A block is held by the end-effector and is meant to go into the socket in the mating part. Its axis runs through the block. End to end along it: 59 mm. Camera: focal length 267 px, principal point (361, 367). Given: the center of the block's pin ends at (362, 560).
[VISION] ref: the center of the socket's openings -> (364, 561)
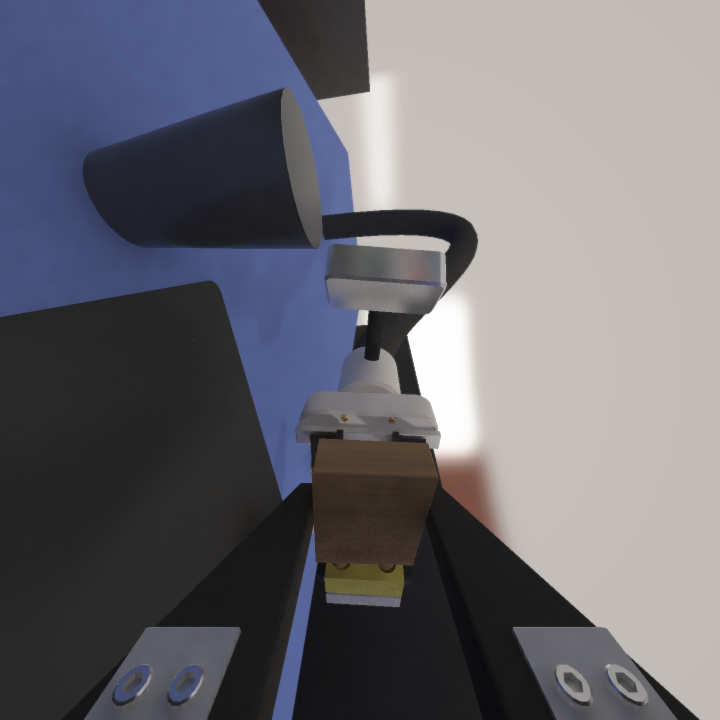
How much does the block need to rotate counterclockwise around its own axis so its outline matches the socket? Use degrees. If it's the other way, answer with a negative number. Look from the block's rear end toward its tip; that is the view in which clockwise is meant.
-2.3
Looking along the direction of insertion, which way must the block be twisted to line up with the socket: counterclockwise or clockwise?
clockwise
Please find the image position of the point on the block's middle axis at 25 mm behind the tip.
(366, 523)
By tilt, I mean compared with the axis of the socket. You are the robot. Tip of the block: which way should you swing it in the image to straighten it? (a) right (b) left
a
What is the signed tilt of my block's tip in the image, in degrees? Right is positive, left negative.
-2.3°
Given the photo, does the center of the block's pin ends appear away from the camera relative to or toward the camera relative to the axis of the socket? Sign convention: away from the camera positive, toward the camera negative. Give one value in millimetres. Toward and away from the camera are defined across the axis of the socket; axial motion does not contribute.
-1.6
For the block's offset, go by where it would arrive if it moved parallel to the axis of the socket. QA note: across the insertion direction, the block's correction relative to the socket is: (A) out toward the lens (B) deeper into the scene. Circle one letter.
B
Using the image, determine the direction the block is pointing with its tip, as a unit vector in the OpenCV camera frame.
[-0.06, 0.87, 0.48]
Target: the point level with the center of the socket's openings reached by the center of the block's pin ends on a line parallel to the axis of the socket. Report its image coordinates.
(362, 565)
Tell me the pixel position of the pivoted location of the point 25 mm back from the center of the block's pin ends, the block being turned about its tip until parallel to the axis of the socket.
(363, 523)
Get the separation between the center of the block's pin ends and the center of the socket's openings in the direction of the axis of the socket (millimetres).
4.3
